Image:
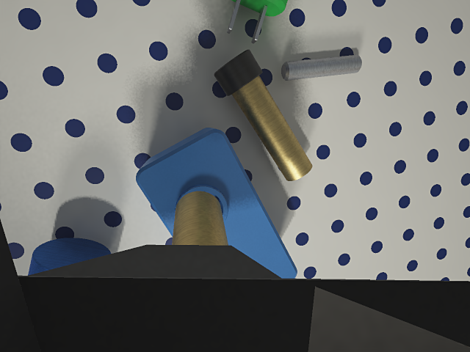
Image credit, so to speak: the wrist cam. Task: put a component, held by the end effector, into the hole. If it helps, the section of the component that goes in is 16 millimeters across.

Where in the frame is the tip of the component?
(198, 211)

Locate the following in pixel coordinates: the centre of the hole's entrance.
(202, 211)

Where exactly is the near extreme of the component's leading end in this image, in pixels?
(193, 191)

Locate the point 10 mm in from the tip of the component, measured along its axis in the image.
(199, 227)

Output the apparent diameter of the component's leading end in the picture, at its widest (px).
46

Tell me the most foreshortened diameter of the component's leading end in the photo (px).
39

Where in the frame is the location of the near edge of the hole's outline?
(198, 191)

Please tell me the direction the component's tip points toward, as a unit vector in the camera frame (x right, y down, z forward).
[-0.16, -0.39, 0.91]

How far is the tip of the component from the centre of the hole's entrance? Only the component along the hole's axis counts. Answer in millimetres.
18.2 mm

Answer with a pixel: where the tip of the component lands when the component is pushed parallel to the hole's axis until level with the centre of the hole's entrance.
(195, 197)

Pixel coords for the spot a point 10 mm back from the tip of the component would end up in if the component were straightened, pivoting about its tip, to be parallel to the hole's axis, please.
(200, 221)

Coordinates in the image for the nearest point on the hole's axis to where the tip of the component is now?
(206, 227)

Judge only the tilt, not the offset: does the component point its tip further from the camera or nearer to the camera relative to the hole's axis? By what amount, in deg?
11° nearer

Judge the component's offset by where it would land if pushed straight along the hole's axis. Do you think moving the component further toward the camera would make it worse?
Yes

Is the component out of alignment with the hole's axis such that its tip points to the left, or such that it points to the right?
right

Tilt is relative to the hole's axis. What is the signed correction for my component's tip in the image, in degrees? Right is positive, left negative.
-4°
